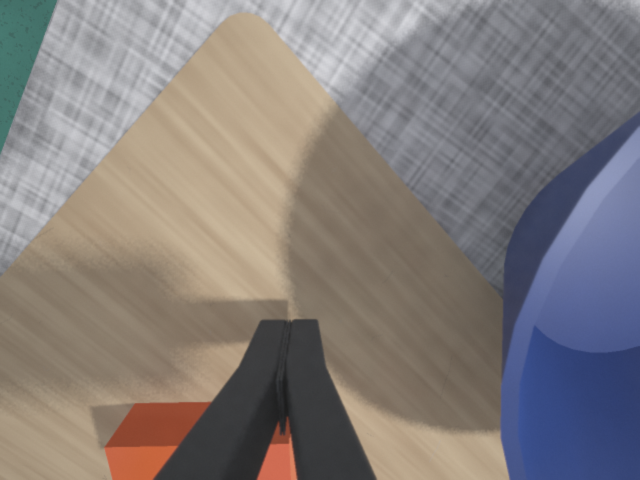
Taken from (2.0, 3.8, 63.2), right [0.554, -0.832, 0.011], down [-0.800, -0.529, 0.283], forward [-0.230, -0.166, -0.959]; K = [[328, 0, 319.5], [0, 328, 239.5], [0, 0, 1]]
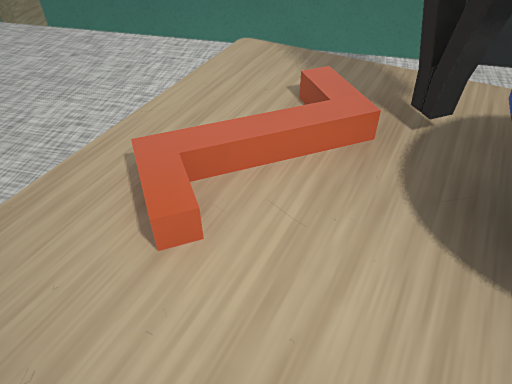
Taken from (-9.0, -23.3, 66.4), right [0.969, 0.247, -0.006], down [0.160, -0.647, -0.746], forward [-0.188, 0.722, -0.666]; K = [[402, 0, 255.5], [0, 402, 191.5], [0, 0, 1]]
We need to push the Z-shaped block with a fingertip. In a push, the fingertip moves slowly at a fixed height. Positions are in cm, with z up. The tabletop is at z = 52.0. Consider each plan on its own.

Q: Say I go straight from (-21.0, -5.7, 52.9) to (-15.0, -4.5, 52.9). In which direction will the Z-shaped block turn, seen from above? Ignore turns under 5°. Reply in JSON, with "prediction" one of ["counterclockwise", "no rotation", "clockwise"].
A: {"prediction": "counterclockwise"}

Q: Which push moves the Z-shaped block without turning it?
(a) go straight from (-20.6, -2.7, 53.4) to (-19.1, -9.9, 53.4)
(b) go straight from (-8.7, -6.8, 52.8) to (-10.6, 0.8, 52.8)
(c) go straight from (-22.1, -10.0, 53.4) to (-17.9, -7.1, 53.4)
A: (c)

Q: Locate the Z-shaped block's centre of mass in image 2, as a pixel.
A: (261, 139)

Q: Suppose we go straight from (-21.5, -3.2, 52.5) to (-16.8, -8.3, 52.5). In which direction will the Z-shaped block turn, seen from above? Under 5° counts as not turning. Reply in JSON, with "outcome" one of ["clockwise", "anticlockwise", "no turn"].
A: {"outcome": "anticlockwise"}

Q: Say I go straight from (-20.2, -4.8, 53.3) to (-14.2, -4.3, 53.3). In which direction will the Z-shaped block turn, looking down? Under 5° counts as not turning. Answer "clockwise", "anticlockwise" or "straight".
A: anticlockwise

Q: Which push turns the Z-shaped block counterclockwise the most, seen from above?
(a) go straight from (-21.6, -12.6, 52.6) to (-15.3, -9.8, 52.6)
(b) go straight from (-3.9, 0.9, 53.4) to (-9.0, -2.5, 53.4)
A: (a)
